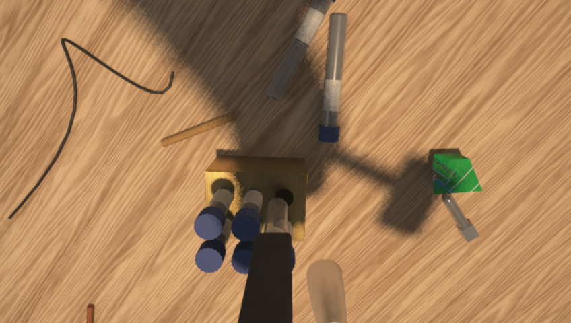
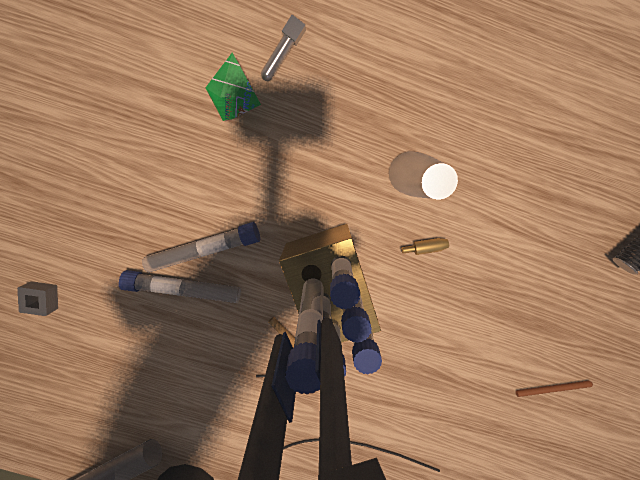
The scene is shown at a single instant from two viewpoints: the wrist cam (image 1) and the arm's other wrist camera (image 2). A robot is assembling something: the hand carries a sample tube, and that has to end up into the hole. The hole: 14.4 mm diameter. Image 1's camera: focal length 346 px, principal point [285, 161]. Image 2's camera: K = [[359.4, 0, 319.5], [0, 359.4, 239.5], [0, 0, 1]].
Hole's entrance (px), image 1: [284, 197]
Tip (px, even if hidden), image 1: [277, 206]
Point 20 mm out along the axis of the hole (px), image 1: [283, 208]
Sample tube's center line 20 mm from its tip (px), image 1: [276, 217]
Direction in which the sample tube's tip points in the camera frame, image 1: [0.01, -0.25, 0.97]
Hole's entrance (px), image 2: [311, 274]
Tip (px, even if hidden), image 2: [313, 287]
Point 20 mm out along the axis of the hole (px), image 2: [310, 284]
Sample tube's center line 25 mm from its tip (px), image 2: [312, 302]
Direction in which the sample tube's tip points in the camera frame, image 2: [0.01, -0.25, 0.97]
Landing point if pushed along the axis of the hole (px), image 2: [313, 279]
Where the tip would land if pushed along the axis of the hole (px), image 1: [278, 198]

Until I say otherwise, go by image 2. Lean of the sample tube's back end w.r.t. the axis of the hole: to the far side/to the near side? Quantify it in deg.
0°

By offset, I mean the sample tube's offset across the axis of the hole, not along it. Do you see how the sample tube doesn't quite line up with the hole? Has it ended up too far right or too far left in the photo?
It's ended up too far right.

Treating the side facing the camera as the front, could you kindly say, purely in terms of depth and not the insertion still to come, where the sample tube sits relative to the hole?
Behind it
